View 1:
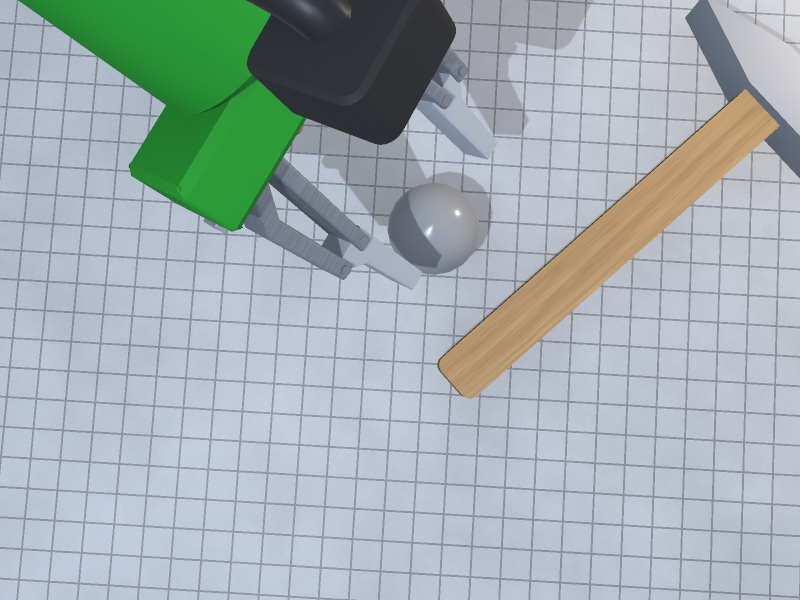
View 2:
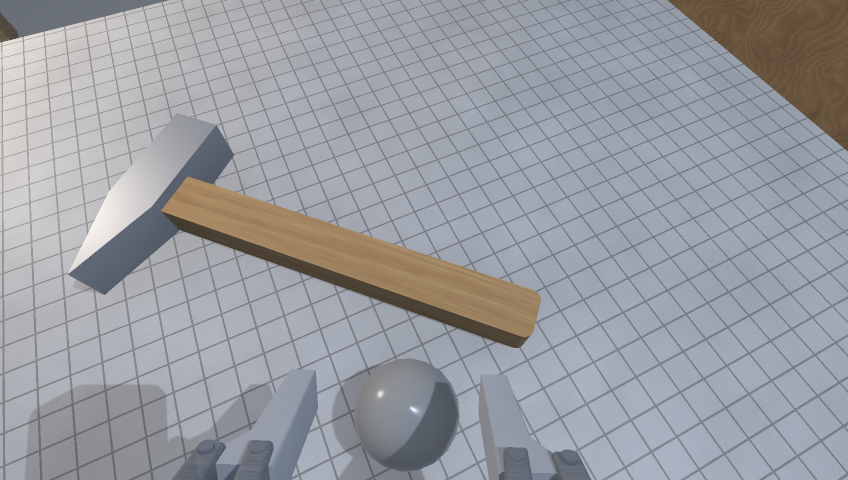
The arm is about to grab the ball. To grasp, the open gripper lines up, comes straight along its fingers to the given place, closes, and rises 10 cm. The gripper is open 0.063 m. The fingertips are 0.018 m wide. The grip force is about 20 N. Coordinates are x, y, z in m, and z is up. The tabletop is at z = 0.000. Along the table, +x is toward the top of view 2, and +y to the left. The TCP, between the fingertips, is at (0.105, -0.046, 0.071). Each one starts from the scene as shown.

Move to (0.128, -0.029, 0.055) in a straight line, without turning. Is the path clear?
Yes.

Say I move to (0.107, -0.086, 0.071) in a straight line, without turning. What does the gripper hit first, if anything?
Nothing

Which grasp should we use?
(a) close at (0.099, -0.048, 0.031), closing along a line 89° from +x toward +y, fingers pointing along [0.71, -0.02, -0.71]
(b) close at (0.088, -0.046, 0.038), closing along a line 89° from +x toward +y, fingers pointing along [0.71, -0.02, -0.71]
(a)

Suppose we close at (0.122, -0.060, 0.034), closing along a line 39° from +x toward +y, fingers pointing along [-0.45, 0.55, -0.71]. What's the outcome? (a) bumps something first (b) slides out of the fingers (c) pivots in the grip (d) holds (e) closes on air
b

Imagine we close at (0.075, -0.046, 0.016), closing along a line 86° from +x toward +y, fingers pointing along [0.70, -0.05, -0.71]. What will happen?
A finger catches its edge, and pushes it aside.

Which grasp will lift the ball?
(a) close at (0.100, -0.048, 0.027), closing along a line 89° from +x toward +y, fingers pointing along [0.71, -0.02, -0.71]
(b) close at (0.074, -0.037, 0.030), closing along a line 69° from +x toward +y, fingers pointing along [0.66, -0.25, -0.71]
(a)
